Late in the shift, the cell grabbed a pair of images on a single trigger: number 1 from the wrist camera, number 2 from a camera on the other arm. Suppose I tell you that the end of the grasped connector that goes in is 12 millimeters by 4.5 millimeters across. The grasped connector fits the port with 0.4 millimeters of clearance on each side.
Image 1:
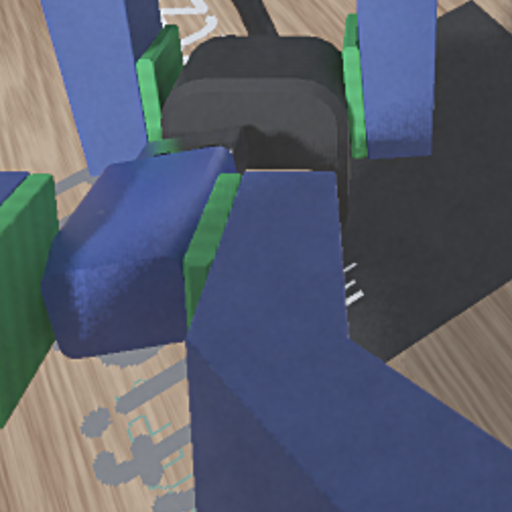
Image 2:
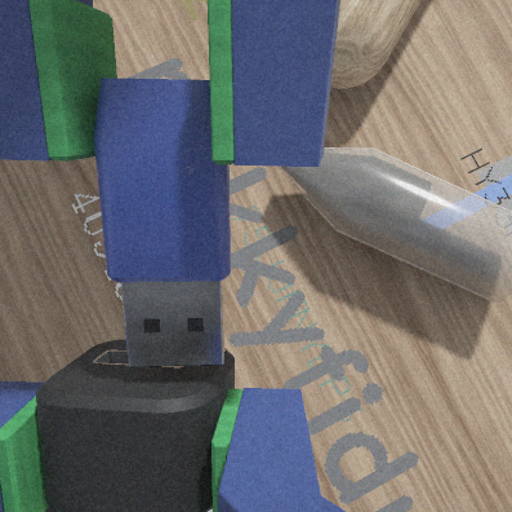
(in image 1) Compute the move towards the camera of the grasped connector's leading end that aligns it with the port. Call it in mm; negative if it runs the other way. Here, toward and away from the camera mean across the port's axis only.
-5
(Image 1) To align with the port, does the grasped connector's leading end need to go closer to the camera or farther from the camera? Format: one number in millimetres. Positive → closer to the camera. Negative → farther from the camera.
-5
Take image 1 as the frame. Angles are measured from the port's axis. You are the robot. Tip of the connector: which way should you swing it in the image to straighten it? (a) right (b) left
b
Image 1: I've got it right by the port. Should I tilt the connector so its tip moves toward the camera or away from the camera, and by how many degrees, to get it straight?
Tip toward the camera, 5°
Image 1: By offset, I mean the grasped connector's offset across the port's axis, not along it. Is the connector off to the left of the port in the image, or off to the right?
It's off to the left.
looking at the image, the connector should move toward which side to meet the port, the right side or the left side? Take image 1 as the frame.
the right side
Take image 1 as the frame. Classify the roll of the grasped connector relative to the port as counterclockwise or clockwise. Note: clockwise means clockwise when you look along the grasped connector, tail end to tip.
Counterclockwise
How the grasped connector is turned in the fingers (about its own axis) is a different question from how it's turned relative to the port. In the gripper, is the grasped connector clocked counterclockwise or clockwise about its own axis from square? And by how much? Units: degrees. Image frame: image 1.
Counterclockwise, 10°
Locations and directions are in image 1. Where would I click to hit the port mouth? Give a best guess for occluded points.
(263, 190)
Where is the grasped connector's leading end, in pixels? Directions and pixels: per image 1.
(198, 150)
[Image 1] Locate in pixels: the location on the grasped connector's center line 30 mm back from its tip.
(130, 284)
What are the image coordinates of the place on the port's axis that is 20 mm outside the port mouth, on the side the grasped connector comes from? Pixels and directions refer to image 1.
(240, 289)
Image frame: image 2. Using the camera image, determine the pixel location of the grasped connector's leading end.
(178, 359)
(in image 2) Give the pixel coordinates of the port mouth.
(144, 358)
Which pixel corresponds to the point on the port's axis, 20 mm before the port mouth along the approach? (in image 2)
(138, 219)
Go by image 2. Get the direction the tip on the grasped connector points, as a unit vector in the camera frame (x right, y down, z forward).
[-0.01, 0.94, 0.33]
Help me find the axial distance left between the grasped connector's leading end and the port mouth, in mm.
3 mm
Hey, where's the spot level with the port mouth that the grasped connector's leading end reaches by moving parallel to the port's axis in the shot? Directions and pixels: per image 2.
(178, 379)
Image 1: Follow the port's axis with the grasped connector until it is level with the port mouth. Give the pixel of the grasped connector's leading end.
(202, 140)
